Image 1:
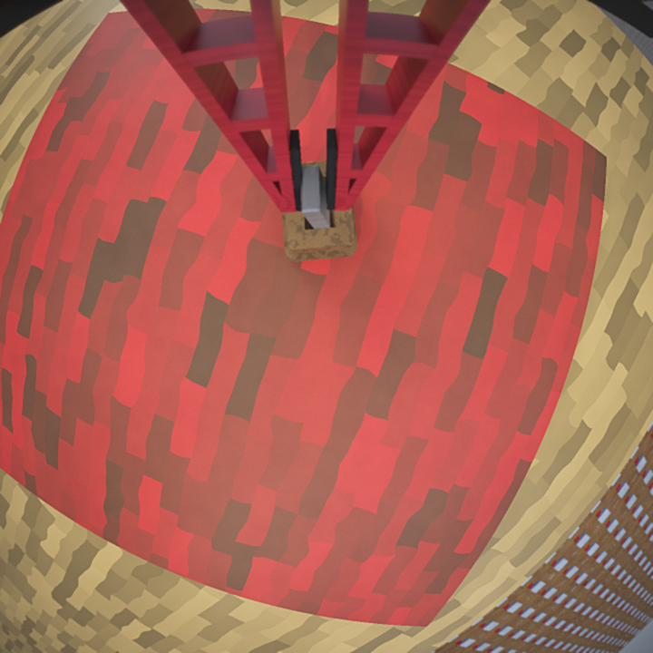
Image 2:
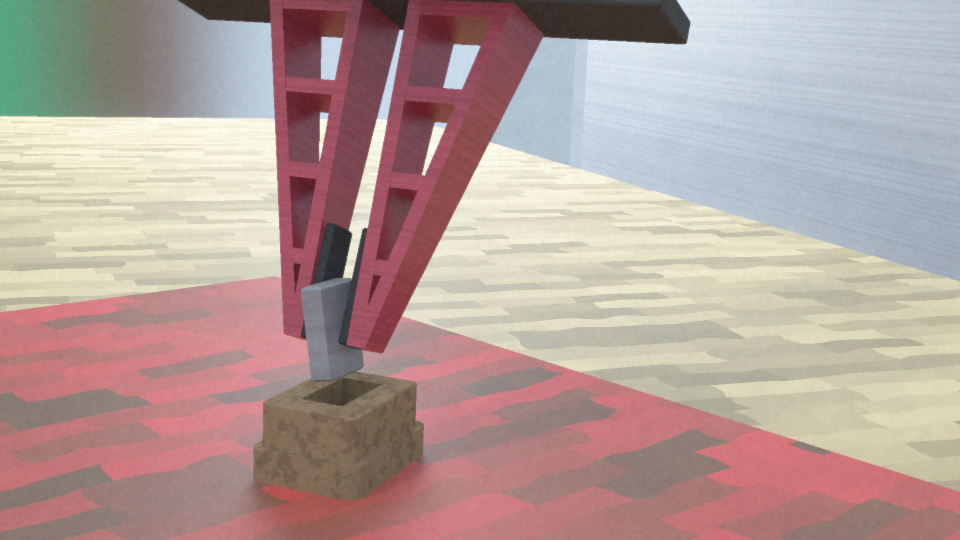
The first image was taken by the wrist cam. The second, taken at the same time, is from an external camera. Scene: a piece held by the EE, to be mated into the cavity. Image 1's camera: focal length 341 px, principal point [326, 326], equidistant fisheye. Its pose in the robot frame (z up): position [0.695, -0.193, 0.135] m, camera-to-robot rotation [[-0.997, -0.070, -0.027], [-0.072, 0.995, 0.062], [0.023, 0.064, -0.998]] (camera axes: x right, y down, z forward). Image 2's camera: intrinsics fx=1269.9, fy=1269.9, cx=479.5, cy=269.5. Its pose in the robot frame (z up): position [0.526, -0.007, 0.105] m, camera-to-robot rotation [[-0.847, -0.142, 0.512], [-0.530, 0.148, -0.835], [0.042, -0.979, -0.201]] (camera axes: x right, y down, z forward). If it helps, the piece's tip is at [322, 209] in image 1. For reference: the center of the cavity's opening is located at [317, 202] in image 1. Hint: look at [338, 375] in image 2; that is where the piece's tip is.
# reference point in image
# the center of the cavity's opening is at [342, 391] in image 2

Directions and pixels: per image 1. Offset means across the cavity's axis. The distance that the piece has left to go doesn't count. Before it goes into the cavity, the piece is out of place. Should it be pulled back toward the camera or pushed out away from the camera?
Pushed out

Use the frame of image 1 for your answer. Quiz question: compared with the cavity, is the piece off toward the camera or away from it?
Toward it

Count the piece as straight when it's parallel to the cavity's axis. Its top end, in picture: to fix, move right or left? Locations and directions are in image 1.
right

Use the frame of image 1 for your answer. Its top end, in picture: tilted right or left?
left
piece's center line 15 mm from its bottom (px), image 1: [313, 194]
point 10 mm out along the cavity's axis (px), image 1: [317, 193]
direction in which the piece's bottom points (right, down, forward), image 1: [0.15, -0.05, 0.99]
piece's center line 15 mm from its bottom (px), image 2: [330, 310]
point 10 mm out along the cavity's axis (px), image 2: [343, 349]
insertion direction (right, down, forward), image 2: [-0.04, 0.98, 0.20]
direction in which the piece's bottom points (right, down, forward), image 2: [0.10, 0.99, 0.11]
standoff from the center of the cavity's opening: 4.9 mm
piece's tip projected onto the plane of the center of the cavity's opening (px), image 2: [338, 396]
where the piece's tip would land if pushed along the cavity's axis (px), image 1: [321, 212]

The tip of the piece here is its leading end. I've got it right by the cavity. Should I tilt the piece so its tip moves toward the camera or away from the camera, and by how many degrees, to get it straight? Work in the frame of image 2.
Tip away from the camera, 6°

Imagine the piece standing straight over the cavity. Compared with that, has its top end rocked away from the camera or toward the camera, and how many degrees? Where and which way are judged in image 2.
Away from the camera, 6 degrees.
